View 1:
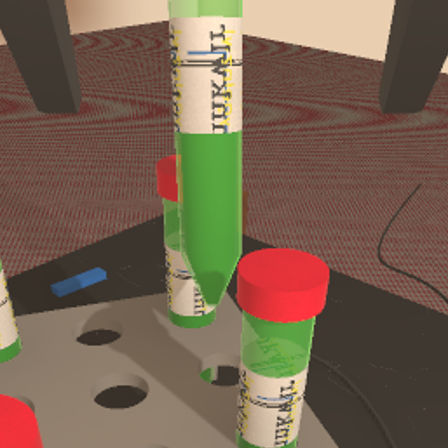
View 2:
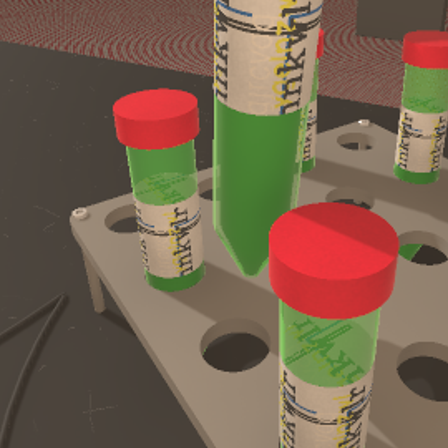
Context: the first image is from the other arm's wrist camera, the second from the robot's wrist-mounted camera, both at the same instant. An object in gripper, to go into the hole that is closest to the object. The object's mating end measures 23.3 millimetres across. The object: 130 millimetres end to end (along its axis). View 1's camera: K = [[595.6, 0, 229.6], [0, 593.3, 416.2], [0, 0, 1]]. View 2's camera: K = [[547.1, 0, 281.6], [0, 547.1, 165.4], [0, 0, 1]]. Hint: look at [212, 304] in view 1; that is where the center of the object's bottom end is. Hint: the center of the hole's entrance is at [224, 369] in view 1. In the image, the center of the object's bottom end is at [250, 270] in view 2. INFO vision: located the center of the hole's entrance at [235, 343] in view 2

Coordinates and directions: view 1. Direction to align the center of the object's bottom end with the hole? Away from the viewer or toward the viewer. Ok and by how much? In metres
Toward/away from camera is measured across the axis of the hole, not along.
toward, 0.0017 m
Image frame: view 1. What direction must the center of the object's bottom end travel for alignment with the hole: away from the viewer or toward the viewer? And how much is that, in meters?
toward, 0.0017 m
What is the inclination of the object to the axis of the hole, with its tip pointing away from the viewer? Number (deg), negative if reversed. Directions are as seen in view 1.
-9.5
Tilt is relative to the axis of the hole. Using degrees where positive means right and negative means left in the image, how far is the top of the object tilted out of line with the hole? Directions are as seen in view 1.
-2.2°
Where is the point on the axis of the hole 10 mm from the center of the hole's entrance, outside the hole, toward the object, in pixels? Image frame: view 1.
[225, 350]
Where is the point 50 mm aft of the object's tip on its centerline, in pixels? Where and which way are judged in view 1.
[209, 173]
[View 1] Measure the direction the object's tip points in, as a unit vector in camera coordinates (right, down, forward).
[0.01, 0.85, 0.53]
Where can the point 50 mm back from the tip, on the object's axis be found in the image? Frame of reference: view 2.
[259, 139]
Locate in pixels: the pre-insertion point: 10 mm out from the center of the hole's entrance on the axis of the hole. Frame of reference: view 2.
[234, 321]
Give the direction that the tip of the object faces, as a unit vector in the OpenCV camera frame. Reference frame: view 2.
[-0.08, 0.79, 0.60]
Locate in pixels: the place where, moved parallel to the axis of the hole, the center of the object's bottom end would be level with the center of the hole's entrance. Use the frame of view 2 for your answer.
[253, 343]
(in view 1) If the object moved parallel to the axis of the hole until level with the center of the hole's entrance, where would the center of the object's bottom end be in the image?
[211, 366]
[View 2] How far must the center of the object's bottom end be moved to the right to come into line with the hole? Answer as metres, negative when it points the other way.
-0.0060
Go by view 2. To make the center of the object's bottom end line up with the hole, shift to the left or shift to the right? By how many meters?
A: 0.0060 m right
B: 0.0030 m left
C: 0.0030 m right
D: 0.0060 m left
D
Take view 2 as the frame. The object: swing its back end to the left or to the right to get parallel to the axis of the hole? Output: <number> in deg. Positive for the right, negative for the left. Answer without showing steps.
-3.7
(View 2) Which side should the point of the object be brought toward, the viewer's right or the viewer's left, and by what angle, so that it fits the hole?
The viewer's right, 3.7°
